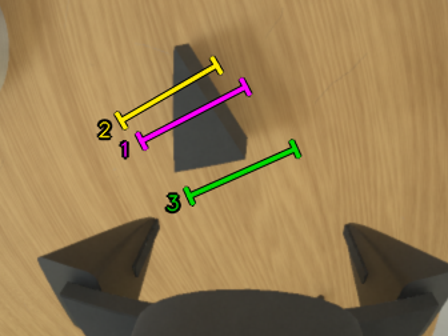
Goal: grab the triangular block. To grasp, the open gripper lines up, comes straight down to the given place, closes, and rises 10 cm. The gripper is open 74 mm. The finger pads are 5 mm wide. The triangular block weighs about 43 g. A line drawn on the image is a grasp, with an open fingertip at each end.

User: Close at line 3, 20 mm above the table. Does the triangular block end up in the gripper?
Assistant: No
